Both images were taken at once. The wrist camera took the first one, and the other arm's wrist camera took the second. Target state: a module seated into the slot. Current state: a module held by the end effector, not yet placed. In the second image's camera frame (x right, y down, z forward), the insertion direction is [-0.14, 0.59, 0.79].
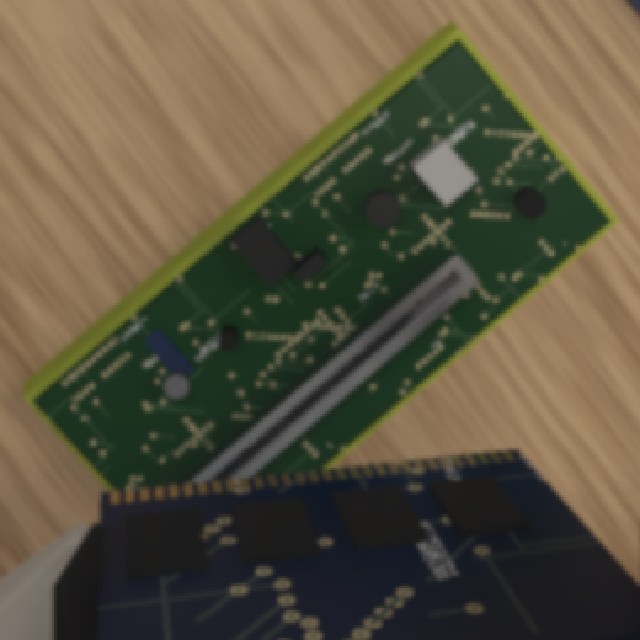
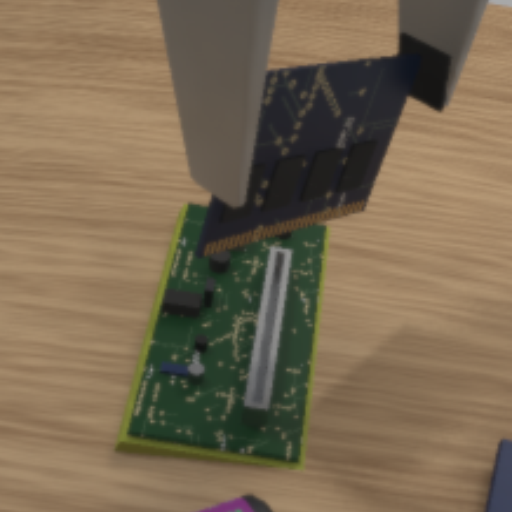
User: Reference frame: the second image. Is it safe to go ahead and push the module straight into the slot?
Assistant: Not yet. Tilt the module's tail end 7° left and 7° closer to the camera, pivoting on its leading end. Roll it 40° counterclockwise, as seen from its tail end. Shift the module 1.4 mm farther from the camera. Then guide it straight in.
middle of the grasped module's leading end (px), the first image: [319, 474]
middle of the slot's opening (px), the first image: [324, 390]
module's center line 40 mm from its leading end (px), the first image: [386, 627]
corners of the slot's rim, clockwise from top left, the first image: [189, 498], [451, 274], [458, 282], [196, 506]
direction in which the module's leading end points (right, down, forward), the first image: [-0.25, -0.07, 0.97]
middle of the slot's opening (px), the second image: [269, 321]
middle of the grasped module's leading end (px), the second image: [285, 231]
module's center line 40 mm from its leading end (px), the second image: [332, 94]
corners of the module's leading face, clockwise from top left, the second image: [197, 254], [357, 209], [361, 212], [202, 258]
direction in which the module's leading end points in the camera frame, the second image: [-0.28, 0.66, 0.69]
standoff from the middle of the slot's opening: 32.9 mm
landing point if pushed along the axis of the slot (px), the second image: [269, 324]
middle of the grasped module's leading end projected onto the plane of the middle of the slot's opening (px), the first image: [318, 395]
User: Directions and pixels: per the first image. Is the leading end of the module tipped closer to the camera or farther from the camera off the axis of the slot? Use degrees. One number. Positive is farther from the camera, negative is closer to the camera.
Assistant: -1
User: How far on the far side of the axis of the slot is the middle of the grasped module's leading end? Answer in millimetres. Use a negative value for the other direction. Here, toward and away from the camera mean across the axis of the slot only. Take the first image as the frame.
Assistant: +0.9
